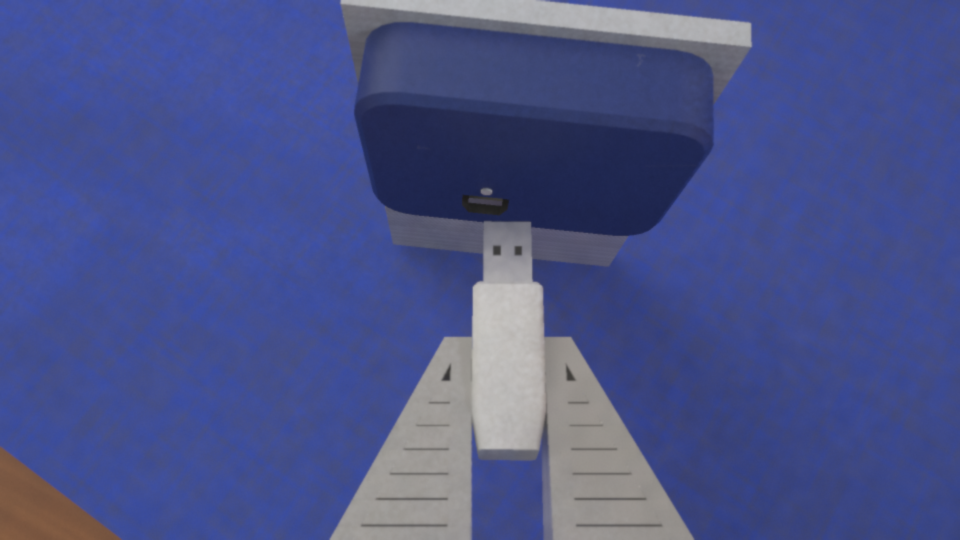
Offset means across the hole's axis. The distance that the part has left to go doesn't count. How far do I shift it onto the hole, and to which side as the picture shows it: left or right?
4.4 mm to the left
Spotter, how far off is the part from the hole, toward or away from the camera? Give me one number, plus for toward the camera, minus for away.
+9.9 mm
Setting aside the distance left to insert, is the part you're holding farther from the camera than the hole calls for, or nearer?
Nearer
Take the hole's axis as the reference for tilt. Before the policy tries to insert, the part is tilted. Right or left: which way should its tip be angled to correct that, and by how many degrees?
Right, 5 degrees
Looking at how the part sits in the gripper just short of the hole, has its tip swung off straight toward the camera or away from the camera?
Its tip has swung 6° away from the camera.
